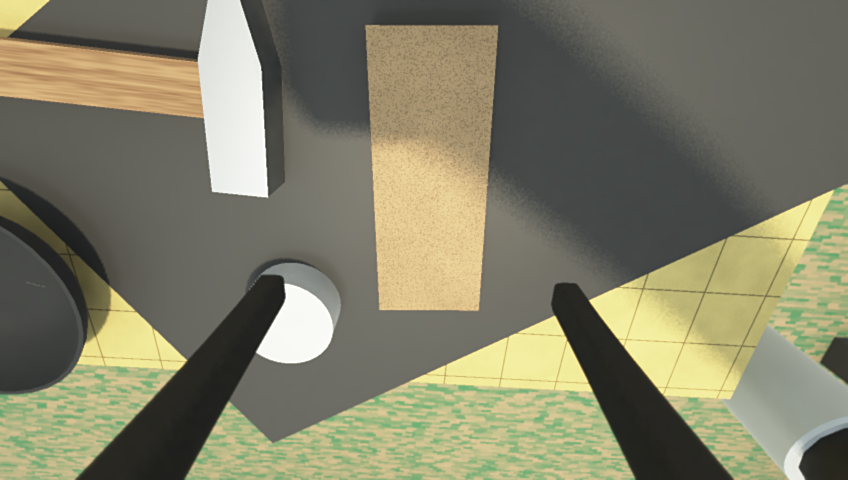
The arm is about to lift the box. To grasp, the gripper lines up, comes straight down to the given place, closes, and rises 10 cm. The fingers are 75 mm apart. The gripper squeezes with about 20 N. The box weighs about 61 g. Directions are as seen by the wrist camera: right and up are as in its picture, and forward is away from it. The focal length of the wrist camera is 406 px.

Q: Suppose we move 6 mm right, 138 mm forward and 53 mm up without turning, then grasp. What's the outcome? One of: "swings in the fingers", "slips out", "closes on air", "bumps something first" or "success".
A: success

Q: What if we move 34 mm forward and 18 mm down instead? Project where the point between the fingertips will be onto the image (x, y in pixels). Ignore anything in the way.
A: [420, 329]

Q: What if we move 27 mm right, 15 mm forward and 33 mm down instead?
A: [504, 391]

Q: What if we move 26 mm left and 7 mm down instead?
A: [327, 317]

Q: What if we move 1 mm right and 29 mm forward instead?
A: [421, 281]

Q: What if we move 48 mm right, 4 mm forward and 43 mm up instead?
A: [586, 141]

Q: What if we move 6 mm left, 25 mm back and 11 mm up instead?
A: [392, 256]

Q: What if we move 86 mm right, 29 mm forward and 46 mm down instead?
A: [664, 411]

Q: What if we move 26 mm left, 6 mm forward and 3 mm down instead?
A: [329, 300]
